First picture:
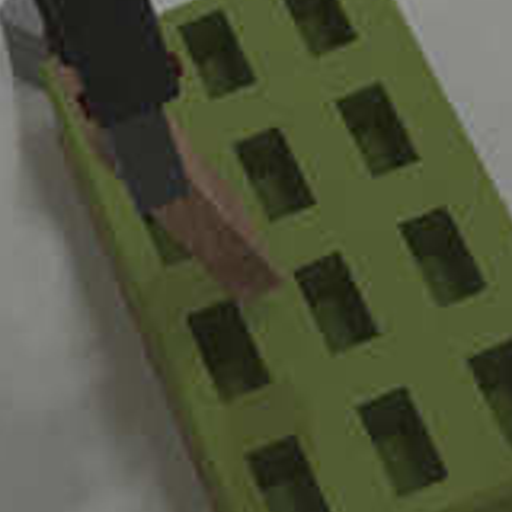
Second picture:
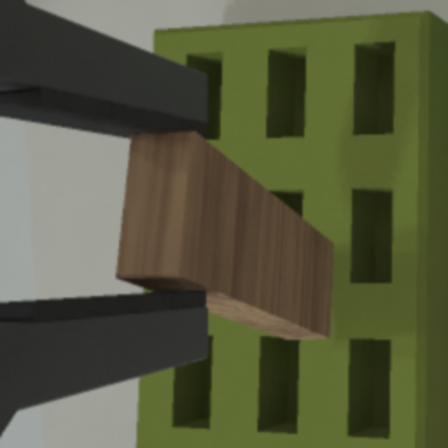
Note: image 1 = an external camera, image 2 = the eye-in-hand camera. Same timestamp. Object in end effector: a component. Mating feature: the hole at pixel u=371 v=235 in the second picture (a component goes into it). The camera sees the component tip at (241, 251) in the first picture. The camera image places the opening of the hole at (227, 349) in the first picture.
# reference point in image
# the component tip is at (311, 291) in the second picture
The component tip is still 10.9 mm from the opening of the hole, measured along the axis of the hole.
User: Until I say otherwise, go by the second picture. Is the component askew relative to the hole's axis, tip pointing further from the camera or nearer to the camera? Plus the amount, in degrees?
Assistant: further, 12°

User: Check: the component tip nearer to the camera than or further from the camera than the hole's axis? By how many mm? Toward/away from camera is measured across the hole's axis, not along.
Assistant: further, 10.1 mm

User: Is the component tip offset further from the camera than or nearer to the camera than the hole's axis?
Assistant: further

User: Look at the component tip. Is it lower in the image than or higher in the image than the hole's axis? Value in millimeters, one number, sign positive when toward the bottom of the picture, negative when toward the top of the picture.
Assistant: 12.3

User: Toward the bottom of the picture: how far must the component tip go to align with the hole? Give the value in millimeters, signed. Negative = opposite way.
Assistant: -12.3

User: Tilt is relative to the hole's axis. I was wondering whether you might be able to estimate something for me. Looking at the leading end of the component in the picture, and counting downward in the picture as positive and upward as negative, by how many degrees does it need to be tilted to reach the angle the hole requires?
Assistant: -10°

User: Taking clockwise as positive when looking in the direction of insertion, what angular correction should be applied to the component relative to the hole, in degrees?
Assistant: 2°

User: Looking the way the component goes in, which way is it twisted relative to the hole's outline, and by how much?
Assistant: Counterclockwise, 2°
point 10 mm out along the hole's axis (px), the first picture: (218, 321)
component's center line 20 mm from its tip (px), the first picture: (210, 218)
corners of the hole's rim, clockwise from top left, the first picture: (184, 316), (233, 295), (272, 382), (222, 403)
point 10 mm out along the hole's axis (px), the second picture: (353, 234)
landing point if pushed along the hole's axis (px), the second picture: (332, 289)
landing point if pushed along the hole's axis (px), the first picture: (251, 281)

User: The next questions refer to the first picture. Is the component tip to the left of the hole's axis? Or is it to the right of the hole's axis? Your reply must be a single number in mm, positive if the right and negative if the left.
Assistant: 8.9

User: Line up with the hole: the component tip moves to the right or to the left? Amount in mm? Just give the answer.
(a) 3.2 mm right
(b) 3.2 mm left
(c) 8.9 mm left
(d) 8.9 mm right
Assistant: c
